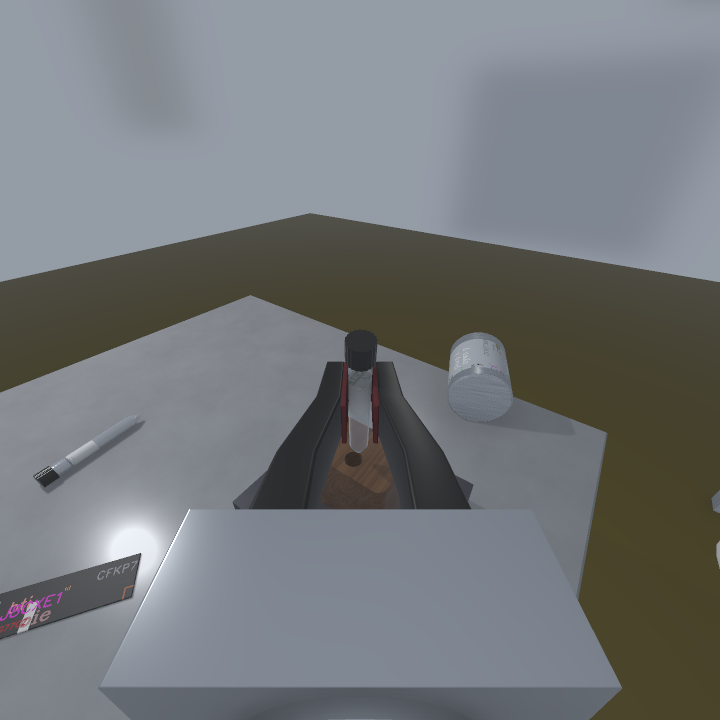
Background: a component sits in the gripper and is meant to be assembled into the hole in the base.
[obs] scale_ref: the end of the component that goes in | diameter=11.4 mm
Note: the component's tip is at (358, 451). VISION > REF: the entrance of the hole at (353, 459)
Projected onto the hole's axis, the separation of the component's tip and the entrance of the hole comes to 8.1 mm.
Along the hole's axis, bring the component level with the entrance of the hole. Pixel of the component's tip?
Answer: (358, 459)
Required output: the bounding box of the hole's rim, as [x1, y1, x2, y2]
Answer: [344, 451, 362, 466]
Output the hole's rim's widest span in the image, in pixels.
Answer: 19
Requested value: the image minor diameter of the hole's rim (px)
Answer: 15
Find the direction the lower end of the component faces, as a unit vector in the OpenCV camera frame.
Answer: [-0.01, 0.70, 0.72]
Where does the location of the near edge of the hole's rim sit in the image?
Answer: (353, 466)
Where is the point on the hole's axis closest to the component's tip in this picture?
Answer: (353, 450)
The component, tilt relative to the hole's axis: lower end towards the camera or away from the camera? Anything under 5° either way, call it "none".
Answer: away
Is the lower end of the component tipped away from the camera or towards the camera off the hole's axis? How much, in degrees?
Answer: 11° away
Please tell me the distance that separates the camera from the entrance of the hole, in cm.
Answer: 22.2 cm
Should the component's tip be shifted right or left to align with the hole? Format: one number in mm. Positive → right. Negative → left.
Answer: -3.2
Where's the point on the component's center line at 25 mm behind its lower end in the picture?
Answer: (359, 429)
